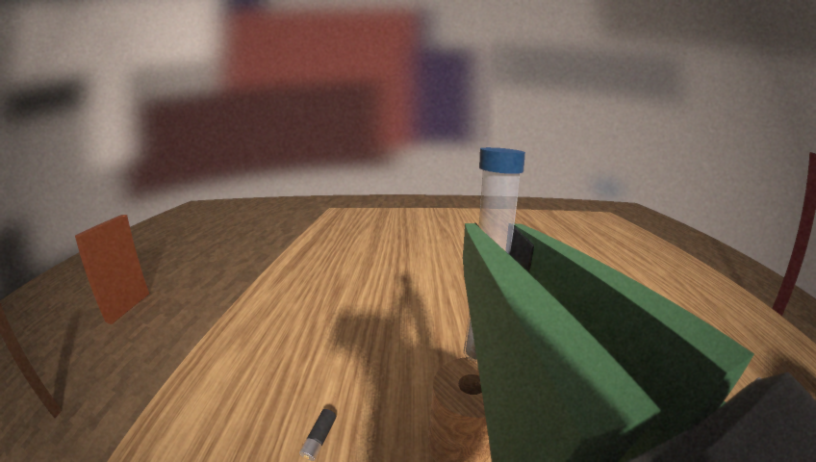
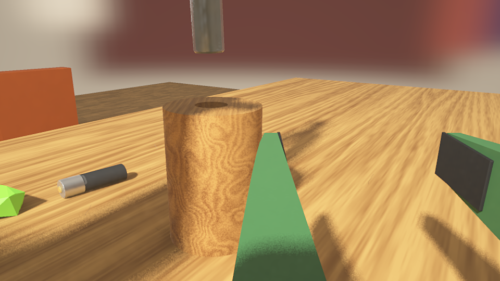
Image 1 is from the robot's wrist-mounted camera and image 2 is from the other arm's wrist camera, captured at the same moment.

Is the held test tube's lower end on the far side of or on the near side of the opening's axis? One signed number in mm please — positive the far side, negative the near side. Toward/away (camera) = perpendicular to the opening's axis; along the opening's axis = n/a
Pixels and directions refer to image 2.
1.0
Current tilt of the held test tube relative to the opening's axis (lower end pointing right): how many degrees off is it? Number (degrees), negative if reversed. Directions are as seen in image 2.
2.1
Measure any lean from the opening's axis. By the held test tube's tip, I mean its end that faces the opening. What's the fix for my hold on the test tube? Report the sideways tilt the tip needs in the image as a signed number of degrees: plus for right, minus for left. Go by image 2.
-2.1°
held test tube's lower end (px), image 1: [476, 353]
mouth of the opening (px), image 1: [472, 384]
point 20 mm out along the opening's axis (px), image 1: [476, 363]
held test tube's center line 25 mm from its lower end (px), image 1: [482, 322]
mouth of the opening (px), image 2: [211, 104]
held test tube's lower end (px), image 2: [209, 52]
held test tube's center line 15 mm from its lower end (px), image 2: [207, 23]
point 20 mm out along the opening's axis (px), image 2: [210, 69]
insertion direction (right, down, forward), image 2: [-0.01, 0.96, 0.29]
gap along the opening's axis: 29.2 mm
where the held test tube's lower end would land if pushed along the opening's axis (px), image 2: [210, 104]
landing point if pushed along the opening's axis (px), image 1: [470, 383]
